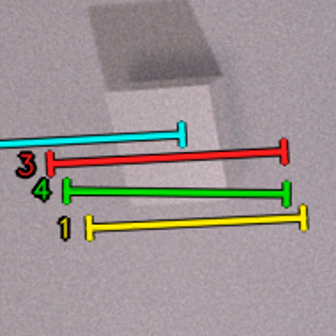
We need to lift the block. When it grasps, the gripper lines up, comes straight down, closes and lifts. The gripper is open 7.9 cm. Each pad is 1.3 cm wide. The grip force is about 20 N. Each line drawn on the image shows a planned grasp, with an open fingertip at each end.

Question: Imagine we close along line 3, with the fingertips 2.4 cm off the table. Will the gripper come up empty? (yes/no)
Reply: yes
